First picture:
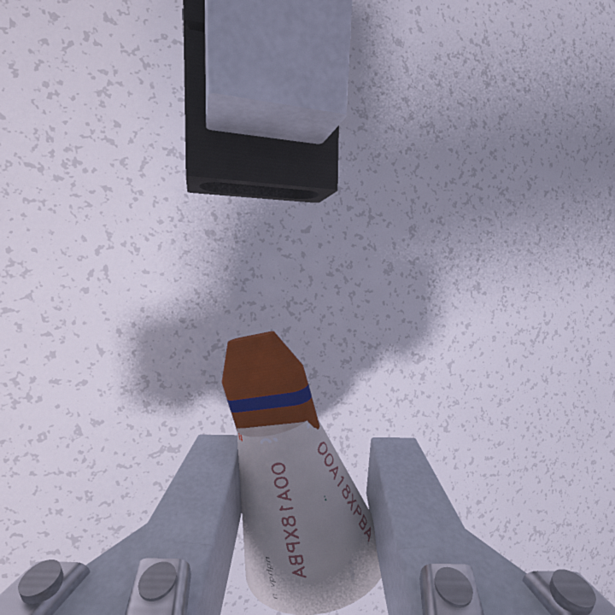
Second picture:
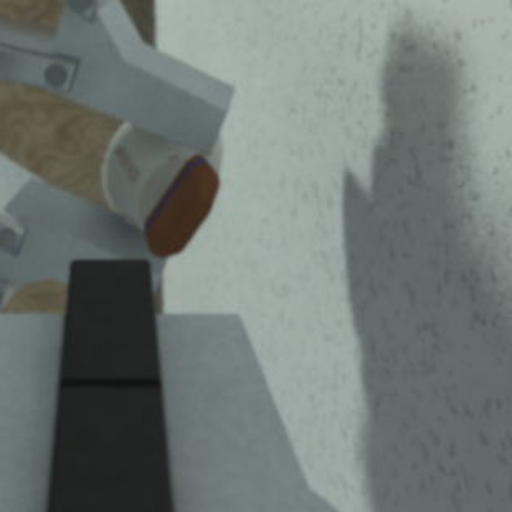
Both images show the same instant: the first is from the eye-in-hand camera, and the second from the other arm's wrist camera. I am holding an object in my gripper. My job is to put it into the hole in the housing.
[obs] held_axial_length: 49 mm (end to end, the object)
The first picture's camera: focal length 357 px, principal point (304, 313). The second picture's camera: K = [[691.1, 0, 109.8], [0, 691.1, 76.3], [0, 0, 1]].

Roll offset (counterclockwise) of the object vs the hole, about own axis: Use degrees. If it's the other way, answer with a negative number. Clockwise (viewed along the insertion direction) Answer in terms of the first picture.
34
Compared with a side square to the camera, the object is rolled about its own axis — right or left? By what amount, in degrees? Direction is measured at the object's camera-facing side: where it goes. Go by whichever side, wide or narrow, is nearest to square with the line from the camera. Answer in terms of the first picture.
left, 29°
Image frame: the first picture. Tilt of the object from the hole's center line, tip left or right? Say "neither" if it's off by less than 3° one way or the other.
left
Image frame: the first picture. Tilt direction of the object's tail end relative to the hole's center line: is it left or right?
right
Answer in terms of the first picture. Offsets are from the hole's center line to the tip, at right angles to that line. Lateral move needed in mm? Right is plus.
1.8 mm
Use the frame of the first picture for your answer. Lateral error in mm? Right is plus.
-1.8 mm
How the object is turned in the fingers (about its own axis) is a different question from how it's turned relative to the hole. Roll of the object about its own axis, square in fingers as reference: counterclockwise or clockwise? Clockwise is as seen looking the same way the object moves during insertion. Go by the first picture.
counterclockwise
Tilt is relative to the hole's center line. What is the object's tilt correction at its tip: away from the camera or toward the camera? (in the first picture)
The tip needs 2° away from the camera.
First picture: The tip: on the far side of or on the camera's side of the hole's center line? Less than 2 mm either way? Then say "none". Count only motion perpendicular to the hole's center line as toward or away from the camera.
far side
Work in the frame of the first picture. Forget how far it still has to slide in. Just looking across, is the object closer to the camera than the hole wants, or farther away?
farther away
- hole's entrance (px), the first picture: (261, 191)
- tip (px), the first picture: (250, 336)
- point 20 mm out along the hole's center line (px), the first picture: (261, 320)
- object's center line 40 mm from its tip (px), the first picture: (303, 516)
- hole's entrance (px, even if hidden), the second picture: (110, 335)
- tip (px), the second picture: (189, 226)
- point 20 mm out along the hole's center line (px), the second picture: (110, 242)
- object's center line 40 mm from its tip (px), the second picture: (166, 172)
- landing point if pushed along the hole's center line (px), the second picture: (210, 335)
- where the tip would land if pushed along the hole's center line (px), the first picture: (250, 207)
